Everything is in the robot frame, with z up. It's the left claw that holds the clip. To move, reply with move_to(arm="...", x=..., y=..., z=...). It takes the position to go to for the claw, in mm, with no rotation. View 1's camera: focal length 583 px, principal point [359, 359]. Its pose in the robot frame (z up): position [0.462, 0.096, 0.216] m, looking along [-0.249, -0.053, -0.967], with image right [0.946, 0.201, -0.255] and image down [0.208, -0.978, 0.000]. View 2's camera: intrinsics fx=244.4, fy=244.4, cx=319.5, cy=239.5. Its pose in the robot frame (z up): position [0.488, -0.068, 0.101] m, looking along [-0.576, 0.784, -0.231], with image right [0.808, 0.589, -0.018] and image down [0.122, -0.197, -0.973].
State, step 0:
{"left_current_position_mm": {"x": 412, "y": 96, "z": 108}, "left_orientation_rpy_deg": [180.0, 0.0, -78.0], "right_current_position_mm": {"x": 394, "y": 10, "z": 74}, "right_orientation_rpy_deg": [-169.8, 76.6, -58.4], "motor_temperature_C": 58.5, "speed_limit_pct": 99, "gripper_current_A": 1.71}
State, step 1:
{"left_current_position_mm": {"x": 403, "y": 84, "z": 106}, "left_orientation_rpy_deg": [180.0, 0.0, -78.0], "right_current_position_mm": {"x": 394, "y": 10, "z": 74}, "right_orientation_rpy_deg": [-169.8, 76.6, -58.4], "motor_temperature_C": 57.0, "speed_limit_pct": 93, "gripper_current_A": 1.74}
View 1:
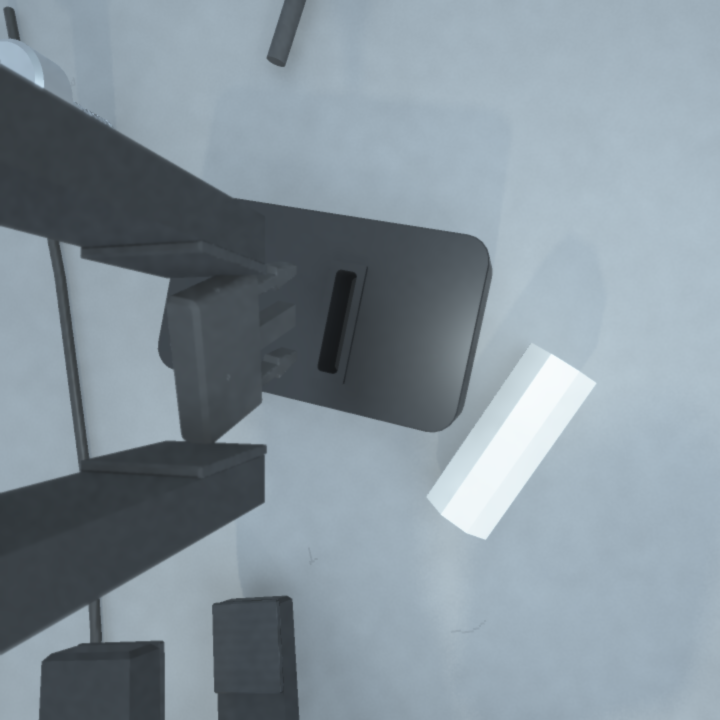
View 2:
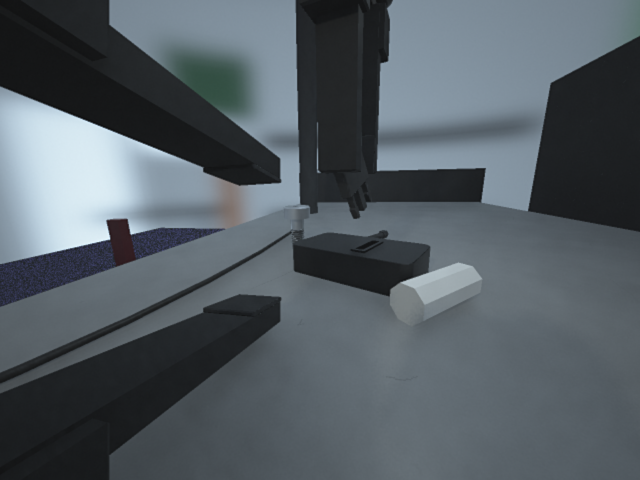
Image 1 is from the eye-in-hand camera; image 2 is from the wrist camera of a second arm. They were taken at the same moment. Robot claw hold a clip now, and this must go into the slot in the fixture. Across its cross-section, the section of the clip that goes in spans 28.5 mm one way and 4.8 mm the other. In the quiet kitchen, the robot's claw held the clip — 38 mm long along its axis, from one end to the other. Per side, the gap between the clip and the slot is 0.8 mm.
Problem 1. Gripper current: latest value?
1.74 A
